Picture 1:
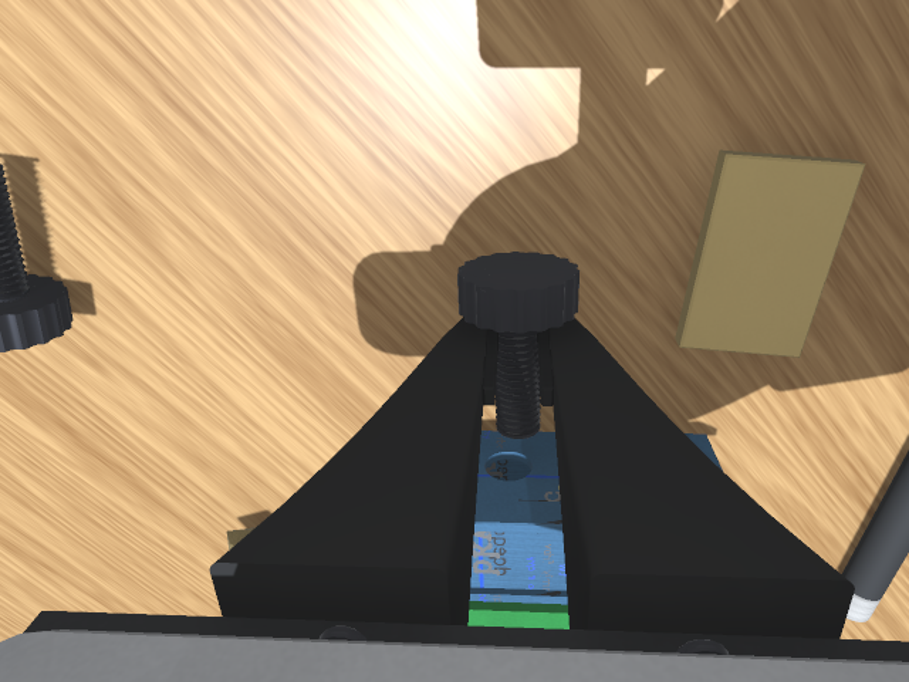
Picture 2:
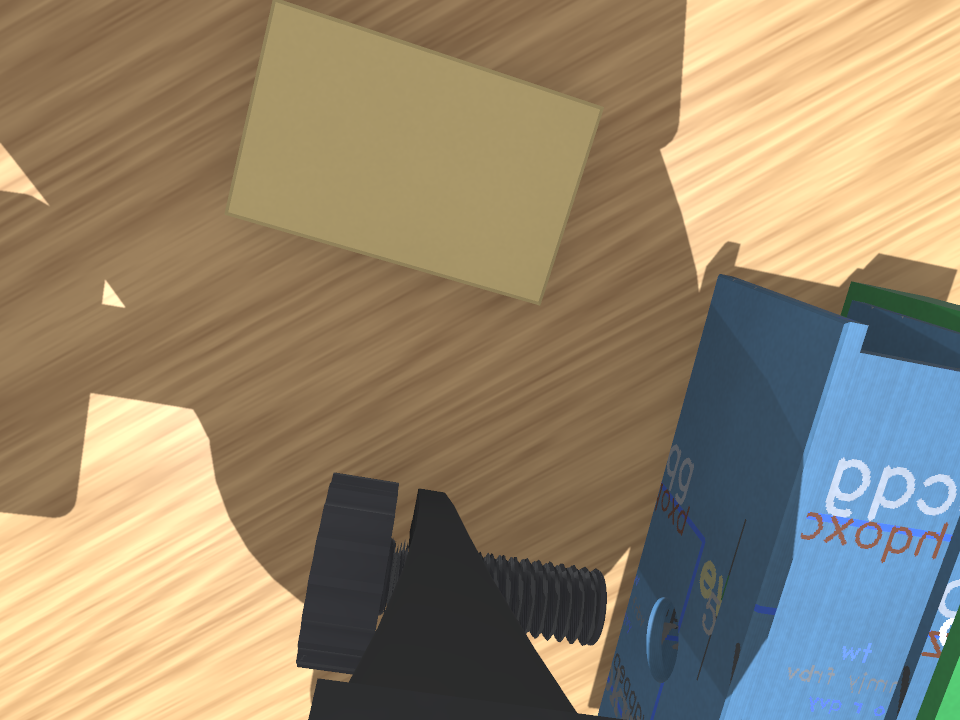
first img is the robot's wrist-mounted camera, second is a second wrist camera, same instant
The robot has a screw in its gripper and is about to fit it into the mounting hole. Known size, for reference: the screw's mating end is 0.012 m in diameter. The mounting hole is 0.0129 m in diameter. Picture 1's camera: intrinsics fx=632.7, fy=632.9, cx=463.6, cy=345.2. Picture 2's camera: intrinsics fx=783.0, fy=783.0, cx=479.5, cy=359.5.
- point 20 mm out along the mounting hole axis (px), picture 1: (508, 402)
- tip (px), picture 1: (518, 427)
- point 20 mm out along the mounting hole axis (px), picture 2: (538, 622)
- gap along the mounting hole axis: 0.0109 m
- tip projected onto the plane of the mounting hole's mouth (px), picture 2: (661, 616)
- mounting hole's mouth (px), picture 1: (508, 465)
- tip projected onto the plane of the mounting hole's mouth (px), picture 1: (517, 461)

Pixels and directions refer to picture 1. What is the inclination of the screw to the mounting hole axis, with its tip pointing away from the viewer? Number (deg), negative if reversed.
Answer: -1
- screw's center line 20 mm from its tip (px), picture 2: (471, 589)
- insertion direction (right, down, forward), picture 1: [0.03, 0.89, 0.45]

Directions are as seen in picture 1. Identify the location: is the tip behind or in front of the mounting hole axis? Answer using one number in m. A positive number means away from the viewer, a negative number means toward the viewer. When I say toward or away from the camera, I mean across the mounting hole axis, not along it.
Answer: +0.0022

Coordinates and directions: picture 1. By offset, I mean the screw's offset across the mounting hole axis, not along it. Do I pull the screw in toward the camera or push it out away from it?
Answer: Pull it in toward the camera, 2.2 mm.
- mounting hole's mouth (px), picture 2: (661, 639)

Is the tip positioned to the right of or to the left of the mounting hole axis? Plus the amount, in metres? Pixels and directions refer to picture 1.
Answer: 0.0026 m right

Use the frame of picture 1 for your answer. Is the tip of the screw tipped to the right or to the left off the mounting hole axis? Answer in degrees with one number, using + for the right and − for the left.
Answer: 0

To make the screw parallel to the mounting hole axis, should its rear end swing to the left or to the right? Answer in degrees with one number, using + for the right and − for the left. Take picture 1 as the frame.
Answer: 0
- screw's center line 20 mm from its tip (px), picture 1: (518, 360)
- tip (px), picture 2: (596, 607)
